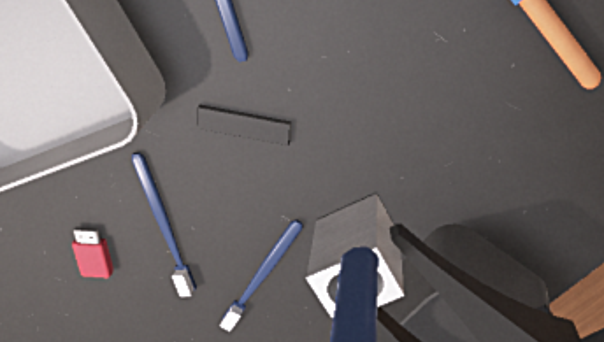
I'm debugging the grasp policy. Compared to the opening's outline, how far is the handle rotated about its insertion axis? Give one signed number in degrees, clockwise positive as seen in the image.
20.2°

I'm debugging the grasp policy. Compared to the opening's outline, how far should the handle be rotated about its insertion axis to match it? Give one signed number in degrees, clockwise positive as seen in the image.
-20.2°

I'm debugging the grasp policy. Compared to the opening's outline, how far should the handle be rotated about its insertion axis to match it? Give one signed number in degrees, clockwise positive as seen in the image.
-20.2°

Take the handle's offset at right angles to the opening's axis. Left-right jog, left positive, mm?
1 mm

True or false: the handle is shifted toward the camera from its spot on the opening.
True

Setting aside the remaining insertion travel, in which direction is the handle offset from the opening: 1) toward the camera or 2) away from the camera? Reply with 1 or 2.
1
